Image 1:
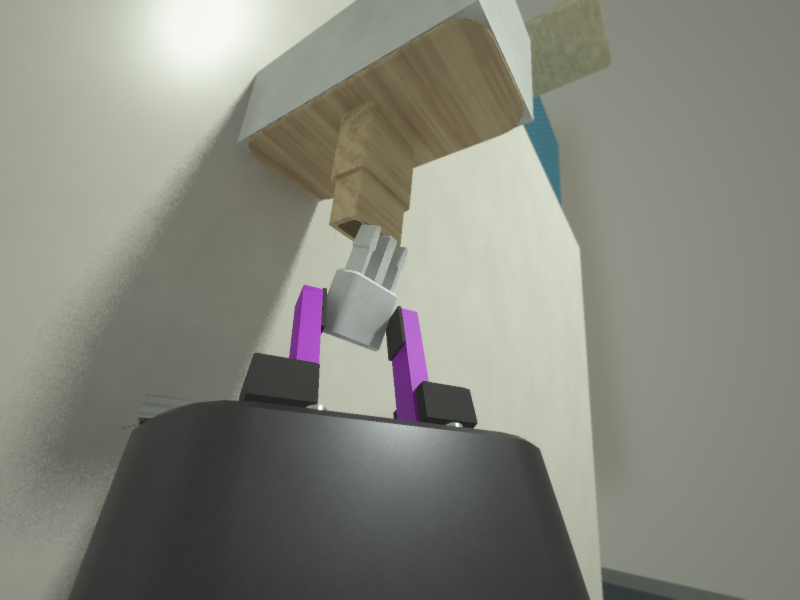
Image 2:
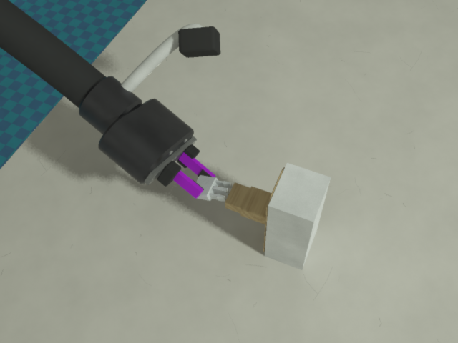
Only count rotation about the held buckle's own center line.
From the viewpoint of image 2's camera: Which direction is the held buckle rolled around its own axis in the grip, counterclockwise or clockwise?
Counterclockwise
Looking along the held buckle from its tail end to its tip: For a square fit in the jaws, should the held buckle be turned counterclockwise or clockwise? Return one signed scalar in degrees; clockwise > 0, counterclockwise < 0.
-29.8
